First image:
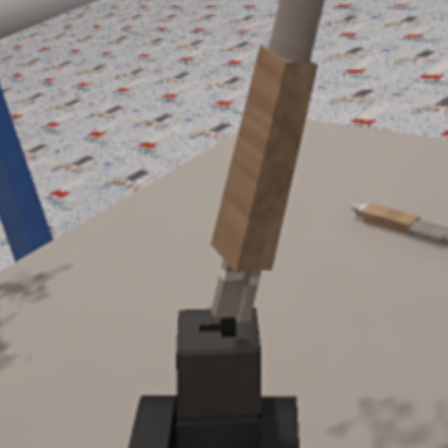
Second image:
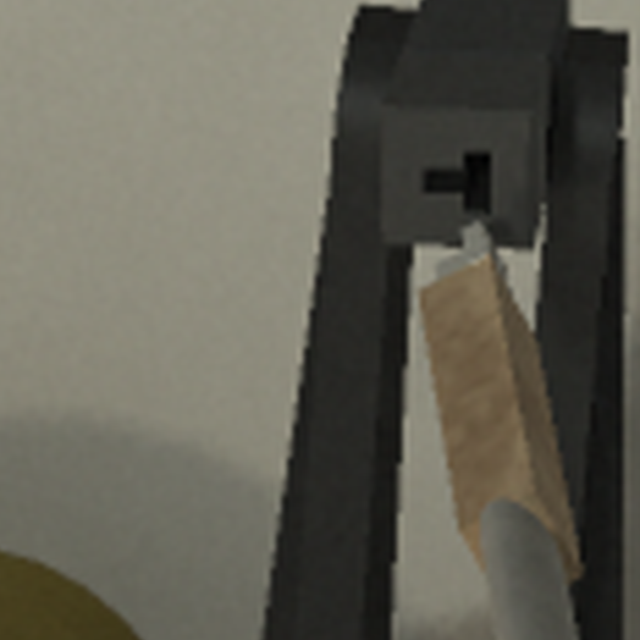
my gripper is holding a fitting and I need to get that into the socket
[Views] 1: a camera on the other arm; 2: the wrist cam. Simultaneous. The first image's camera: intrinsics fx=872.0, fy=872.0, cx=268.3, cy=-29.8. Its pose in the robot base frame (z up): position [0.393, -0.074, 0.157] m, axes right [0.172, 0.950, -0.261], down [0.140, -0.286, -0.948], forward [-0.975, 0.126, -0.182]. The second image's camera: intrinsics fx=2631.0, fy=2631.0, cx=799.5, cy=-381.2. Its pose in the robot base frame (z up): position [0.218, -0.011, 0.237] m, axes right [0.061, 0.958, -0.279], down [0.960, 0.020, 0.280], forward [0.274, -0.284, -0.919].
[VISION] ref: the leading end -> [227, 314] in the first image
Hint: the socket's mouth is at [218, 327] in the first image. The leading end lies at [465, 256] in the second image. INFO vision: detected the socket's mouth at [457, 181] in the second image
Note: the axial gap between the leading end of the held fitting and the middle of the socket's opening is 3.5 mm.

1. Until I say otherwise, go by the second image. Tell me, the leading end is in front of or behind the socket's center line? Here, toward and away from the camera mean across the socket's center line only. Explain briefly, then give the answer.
The second image: leading end at [465, 256], socket at [457, 181]
The first image: leading end at [227, 314], socket at [218, 327]
Let g be the gap along the axis, d the offset away from the second image's camera, and s the offset to the right in the second image
s ≈ 1.8 mm
In the second image it looks 4.3 mm out along the axis: 0.48 g + 0.88 d - 0.01 s = 4.3
In the first image it looks 1.4 mm out along the axis: 0.87 g - 0.49 d - 0.11 s = 1.4
Solving: g = 3.5 mm, d = 3.0 mm
=> Behind
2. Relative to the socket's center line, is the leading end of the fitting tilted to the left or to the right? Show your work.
Leading end at [465, 256]
30 mm back along its center line: [519, 542]
If it were straight, that would be at [386, 549]
The difference has a component of 126.1 px to the right
At about 19.4 px/mm, that's 126.1 / 19.4 = 6.5 mm
Its rear end leans asin(6.5 / 30) = 13° that way, so its leading end points to the left
=> Left
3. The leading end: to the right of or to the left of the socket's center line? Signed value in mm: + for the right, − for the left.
+1.8
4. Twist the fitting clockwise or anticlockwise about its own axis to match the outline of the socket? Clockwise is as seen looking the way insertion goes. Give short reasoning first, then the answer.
Across its leading end, its midline runs from [438, 270] to [493, 242]
Matched to the socket, that would run from [434, 258] to [496, 254]
So it's rolled about 26° anticlockwise
=> Clockwise
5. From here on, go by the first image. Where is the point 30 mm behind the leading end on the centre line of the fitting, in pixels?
[286, 63]
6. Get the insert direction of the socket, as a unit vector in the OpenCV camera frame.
[0.00, 0.99, 0.14]
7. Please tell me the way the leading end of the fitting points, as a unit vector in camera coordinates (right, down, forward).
[-0.22, 0.97, 0.11]
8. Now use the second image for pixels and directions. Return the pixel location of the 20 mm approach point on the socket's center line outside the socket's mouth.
[407, 350]
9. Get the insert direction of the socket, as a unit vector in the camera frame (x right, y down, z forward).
[0.01, -0.27, 0.96]
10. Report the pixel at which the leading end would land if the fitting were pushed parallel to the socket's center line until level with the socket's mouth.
[473, 228]
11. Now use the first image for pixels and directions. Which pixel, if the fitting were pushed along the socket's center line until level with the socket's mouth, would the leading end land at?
[227, 342]
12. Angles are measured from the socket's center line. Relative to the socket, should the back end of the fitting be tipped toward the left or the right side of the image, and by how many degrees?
Toward the left side, 13 degrees
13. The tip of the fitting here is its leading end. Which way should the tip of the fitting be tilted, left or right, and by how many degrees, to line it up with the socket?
Right, 13 degrees
